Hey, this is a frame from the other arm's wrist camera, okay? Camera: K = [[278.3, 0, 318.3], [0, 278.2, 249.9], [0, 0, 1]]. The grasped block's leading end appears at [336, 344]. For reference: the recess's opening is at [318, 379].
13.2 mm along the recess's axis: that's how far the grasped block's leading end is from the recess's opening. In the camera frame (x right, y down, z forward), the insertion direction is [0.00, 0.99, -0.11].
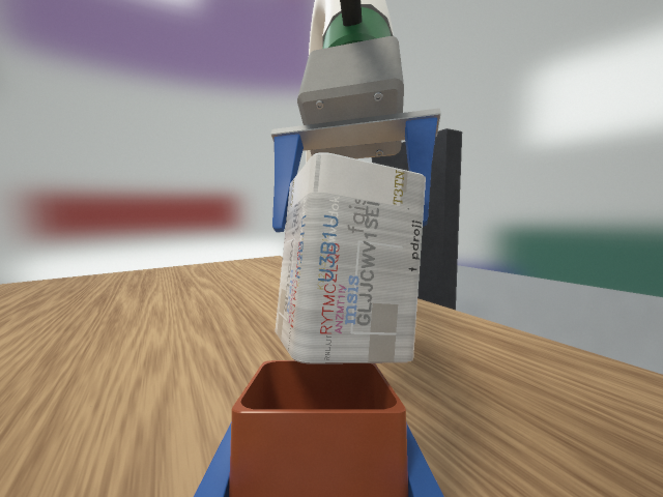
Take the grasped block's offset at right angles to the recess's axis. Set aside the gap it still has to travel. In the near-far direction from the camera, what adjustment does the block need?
Move it nearer the camera.

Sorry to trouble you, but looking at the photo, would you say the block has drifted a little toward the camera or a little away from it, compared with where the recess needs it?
away

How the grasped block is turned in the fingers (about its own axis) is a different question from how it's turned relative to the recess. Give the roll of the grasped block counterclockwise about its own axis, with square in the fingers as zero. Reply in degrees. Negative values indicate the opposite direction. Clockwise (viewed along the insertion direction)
31

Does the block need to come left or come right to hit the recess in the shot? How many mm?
Left, 8.3 mm

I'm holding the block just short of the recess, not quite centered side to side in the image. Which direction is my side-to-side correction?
Leftward.

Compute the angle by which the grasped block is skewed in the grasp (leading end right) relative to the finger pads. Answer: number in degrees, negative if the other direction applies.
-6

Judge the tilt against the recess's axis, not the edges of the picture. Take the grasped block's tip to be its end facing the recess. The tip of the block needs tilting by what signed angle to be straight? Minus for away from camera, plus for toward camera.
+2°

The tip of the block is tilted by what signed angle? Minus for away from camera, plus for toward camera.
-2°

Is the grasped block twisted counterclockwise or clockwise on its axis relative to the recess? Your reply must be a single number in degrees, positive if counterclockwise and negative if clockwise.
18

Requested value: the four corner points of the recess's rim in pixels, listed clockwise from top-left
[266, 361], [371, 361], [402, 409], [234, 409]

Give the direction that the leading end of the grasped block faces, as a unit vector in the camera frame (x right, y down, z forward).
[-0.09, 0.99, -0.07]

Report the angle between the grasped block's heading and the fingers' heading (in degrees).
29 degrees

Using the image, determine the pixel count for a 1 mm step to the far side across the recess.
0.8

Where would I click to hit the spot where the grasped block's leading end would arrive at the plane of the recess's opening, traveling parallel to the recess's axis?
[337, 373]

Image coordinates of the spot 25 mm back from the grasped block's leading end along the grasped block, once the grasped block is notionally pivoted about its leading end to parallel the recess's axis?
[336, 291]

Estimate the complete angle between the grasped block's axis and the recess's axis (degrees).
6 degrees

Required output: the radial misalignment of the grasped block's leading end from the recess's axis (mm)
12.4 mm
